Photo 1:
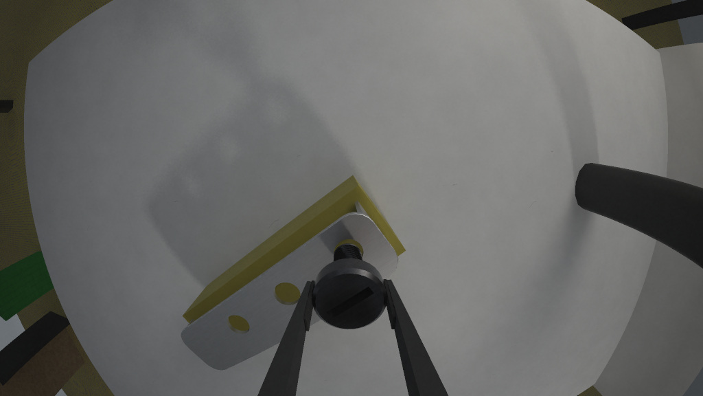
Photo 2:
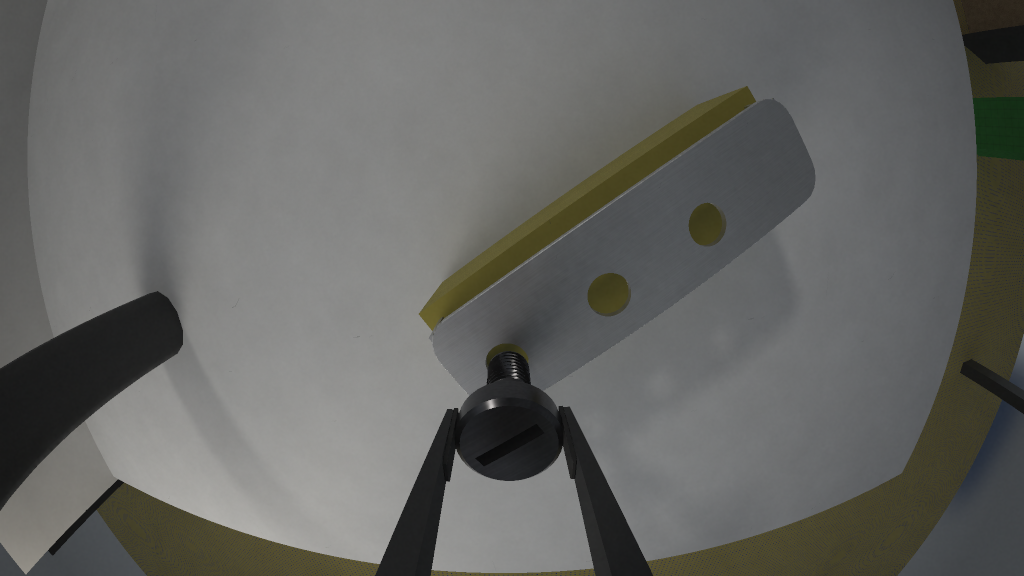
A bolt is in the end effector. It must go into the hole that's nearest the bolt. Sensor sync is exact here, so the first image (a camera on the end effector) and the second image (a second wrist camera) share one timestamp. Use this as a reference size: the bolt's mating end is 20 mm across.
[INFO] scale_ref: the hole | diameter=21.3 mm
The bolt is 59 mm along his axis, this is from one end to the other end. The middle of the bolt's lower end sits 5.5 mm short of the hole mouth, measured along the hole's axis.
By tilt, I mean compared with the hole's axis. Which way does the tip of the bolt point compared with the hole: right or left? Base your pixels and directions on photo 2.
Left
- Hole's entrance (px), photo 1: x=348, y=253
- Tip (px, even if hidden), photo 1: x=347, y=255
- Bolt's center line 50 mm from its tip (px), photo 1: x=349, y=294
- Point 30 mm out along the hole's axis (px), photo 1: x=350, y=272
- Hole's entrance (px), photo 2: x=507, y=362
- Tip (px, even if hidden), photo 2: x=508, y=368
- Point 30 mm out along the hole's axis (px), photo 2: x=505, y=394
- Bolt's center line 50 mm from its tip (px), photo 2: x=509, y=431
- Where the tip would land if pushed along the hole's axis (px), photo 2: x=508, y=363
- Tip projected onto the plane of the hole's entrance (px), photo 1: x=347, y=252
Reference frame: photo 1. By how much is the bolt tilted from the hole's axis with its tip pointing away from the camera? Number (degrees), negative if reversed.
0.2
